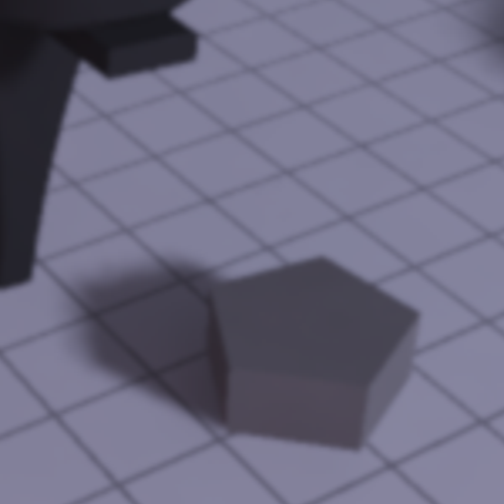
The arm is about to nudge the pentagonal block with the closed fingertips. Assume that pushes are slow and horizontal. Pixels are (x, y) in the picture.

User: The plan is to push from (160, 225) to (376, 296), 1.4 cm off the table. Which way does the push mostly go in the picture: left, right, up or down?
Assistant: right

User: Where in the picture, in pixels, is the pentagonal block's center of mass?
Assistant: (306, 351)

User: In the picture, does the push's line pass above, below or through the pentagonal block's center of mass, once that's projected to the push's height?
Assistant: Above it

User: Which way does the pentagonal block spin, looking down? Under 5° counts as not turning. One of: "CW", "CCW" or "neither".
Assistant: CW
